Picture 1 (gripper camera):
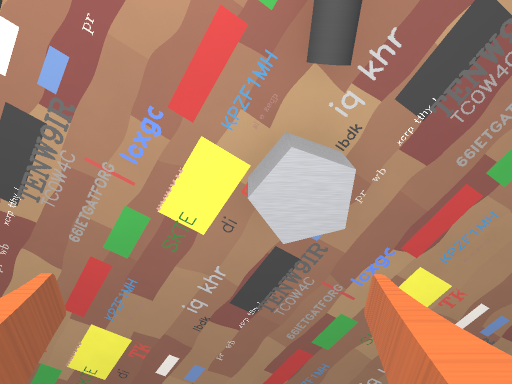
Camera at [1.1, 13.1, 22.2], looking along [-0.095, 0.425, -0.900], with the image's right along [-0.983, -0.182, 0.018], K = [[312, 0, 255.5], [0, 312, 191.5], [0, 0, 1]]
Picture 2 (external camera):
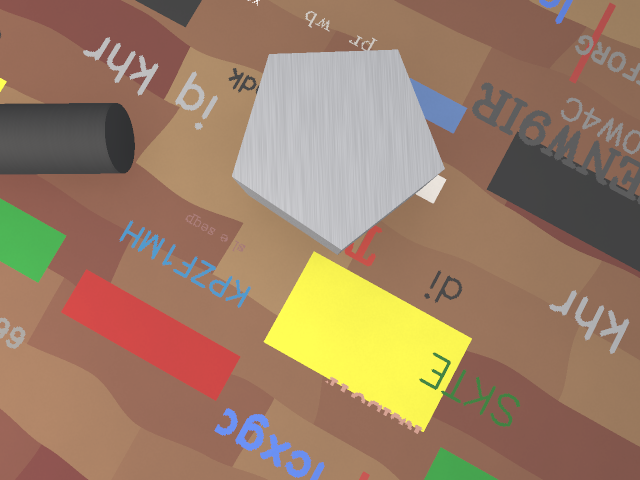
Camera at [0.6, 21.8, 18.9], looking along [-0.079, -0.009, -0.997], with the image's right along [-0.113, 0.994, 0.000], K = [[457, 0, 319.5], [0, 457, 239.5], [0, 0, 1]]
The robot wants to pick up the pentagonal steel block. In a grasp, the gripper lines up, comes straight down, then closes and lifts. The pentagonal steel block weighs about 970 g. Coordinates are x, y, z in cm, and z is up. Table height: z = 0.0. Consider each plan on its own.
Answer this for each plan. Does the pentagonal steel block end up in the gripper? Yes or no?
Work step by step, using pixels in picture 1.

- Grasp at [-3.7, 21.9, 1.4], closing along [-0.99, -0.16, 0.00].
Open fingertips: [226, 184] and [361, 186]
Their height above the table: 1.4 cm
Way in: clear.
The fingers overlap it by 2.2 cm from their tips.
Width at the pads: 6.8 cm
Once gripped, the pads press on it head-on.
Weight: about 970 g
Center of mass: [300, 188], 0.4 cm horizontally from the middle of where it's gripped
The pads can hold that.
Answer: Yes

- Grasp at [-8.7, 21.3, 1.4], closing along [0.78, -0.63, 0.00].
Open fingertips: [322, 139] and [394, 231]
Their height above the table: 1.4 cm
Way in: a finger hits the pentagonal steel block at [319, 156].
Answer: No

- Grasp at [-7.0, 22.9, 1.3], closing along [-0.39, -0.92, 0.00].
Open fingertips: [293, 249] and [377, 151]
Their height above the table: 1.3 cm
Way in: clear.
The fingers overlap it by 2.3 cm from their tips.
They meet a corner or a slope.
That's too steep for friction to hold.
Answer: No
